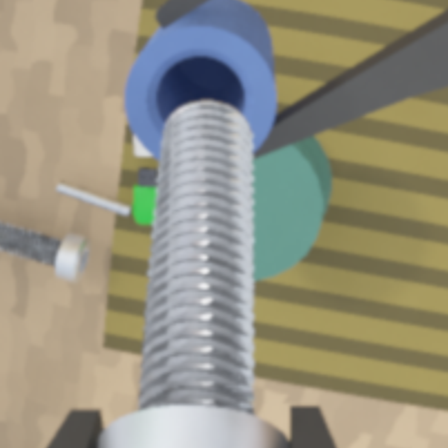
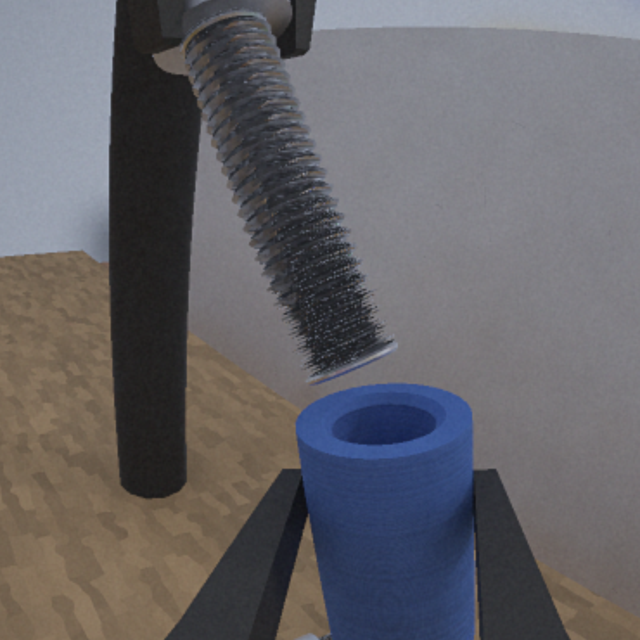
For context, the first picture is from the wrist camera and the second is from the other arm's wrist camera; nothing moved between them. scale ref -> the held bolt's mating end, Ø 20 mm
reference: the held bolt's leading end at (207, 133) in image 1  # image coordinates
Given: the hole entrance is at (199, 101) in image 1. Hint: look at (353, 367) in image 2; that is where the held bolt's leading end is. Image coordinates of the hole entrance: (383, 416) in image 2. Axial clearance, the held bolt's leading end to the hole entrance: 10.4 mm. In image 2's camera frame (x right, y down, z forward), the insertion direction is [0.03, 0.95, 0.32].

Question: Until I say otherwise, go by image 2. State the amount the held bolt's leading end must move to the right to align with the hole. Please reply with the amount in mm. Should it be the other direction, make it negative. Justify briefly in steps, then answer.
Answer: Tip at (353, 367), hole at (383, 416)
Gap along the axis ≈ 10.4 mm
Pushed straight in, it lands at (358, 415)
Its miss has a component of 25.2 px to the left
Scale that way ≈ 5.01 px/mm
Offset = 25.2 / 5.01 = 5.0 mm
Answer: +5.0
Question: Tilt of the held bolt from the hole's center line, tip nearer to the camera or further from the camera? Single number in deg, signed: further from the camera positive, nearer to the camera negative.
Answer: -16
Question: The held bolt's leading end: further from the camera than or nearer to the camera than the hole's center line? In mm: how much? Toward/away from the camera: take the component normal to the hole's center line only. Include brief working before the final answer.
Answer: Image 2: tip at (353, 367), hole at (383, 416)
Image 1: tip at (207, 133), hole at (199, 101)
Let g be the gap along the axis, d the offset away from image 2's camera, and s the offset to the right in image 2
s ≈ -5.0 mm
In image 2 it looks 9.9 mm out along the axis: 0.91 g + 0.41 d + 0.01 s = 9.9
In image 1 it looks 6.4 mm out along the axis: 0.27 g + 0.81 d - 0.52 s = 6.4
Solving: g = 10.4 mm, d = 1.2 mm
Answer: 1.2 mm further
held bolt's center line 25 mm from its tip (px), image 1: (203, 217)
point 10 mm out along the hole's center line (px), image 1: (196, 113)
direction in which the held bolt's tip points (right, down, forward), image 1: [-0.02, -0.79, 0.62]
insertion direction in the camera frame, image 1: [-0.01, -0.47, 0.88]
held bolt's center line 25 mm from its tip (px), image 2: (304, 248)
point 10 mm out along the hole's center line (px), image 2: (379, 369)
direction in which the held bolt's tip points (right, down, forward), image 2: [0.38, 0.92, 0.09]
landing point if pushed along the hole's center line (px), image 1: (210, 120)
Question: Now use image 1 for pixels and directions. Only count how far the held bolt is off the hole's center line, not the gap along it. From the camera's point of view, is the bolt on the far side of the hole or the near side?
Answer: The far side
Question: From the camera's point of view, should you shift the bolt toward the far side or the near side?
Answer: The near side
